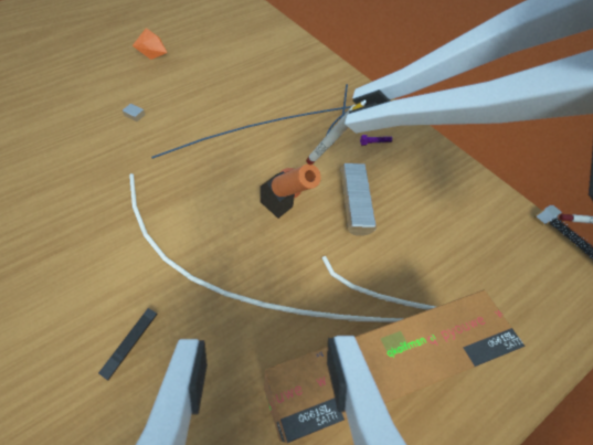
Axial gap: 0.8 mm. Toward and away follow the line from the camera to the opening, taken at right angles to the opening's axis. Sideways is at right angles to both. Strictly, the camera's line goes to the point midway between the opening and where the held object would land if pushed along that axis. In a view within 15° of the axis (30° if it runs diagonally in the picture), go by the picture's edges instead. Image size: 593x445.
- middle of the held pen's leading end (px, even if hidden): [309, 161]
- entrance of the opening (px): [310, 176]
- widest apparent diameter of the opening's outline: 12 px
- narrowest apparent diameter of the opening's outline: 11 px
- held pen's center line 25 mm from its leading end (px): [319, 151]
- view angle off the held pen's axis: 25 deg
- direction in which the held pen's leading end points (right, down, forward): [-0.14, 0.21, 0.97]
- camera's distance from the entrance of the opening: 29.7 cm
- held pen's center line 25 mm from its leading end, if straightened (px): [326, 154]
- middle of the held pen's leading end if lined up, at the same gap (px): [310, 175]
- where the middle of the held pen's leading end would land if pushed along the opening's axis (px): [309, 161]
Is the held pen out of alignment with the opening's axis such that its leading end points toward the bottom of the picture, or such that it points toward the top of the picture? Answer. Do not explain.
down
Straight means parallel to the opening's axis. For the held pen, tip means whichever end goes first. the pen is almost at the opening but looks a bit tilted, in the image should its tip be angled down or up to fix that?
its tip should be angled up.
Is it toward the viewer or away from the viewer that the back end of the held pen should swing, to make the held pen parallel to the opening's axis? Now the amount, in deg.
10 deg away
